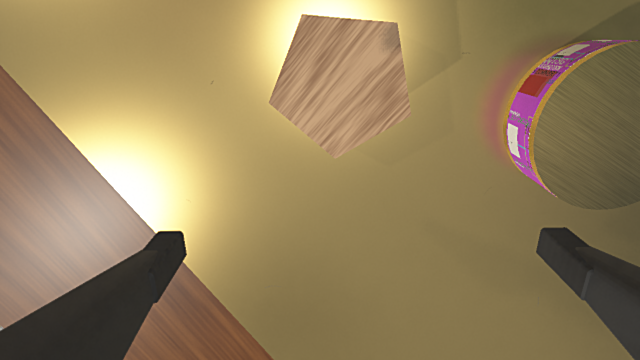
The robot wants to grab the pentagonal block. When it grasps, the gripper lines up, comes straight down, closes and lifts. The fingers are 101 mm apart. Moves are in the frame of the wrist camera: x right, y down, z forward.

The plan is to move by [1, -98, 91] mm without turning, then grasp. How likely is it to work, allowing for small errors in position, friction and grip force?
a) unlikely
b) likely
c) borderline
b
